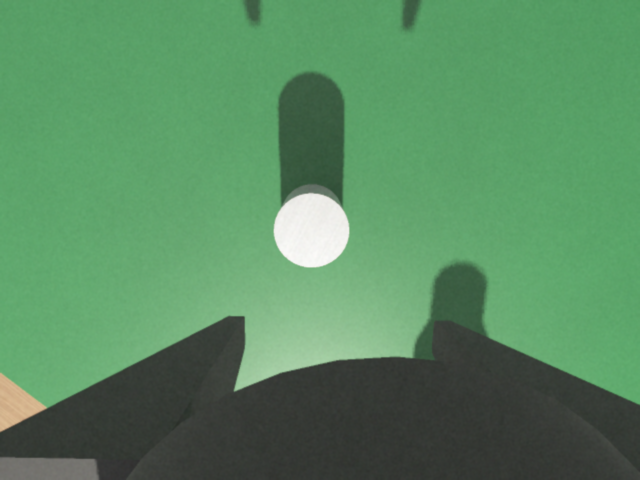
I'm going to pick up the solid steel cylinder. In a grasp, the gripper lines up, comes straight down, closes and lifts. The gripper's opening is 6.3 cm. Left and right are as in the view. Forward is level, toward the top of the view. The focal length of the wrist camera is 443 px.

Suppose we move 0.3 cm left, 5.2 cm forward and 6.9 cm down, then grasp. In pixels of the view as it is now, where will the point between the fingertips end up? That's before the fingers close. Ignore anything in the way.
(324, 165)

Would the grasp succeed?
No.

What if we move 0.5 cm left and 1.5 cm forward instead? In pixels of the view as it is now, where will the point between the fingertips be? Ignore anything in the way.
(324, 290)

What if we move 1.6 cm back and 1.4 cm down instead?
(336, 357)

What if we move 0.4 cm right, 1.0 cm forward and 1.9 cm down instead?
(346, 287)

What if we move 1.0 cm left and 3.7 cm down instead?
(309, 296)

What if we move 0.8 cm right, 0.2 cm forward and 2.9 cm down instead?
(356, 297)

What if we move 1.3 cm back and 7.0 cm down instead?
(331, 298)

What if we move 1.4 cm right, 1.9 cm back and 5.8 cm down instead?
(361, 320)

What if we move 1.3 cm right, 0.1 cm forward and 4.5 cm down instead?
(362, 287)
